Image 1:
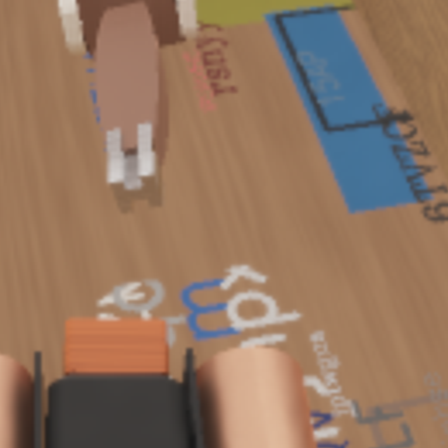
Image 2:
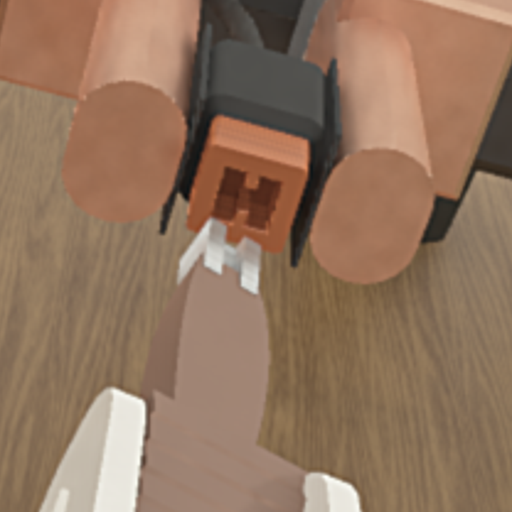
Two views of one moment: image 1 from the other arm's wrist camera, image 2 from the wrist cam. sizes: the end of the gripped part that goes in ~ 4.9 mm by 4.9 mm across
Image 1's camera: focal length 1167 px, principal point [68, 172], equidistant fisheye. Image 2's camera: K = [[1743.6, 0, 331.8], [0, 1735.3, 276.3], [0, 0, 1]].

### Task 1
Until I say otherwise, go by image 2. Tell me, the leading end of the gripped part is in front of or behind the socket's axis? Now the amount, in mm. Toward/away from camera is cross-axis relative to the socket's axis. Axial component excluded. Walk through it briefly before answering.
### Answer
Image 2: leading end at [220, 251], socket at [246, 200]
Image 1: leading end at [136, 194], socket at [114, 352]
Let g be the gap along the axis, d the offset away from image 2's camera, and s the offset to the right in image 2
s ≈ -1.7 mm
In image 2 it looks 4.6 mm out along the axis: 0.46 g + 0.89 d + 0.01 s = 4.6
In image 1 it looks 16.5 mm out along the axis: 0.77 g - 0.63 d + 0.13 s = 16.5
Solving: g = 18.2 mm, d = -4.2 mm
Answer: in front, 4.2 mm
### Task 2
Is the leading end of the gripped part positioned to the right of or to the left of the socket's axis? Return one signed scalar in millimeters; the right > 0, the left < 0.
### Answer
-1.7
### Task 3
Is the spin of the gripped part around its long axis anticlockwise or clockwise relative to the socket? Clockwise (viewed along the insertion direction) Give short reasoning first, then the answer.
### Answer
Across its leading end, its midline runs from [195, 237] to [245, 265]
Matched to the socket, that would run from [192, 244] to [248, 259]
So it's rolled about 17° clockwise
Answer: clockwise
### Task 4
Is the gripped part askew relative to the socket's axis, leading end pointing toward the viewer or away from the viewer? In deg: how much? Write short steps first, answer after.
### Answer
If it were straight, the gripped part would be seen about 29° from end-on
It's seen about 29° from end-on
Its back end leans 29 - 29 = 0°
Answer: 0°
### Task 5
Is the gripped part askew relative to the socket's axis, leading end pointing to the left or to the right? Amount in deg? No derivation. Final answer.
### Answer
0°
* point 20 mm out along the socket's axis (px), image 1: [112, 211]
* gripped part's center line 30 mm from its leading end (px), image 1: [129, 32]
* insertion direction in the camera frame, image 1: [-0.02, 0.66, -0.75]
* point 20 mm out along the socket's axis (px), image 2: [234, 308]
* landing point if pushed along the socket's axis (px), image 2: [233, 156]
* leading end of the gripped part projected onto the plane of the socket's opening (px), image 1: [141, 324]
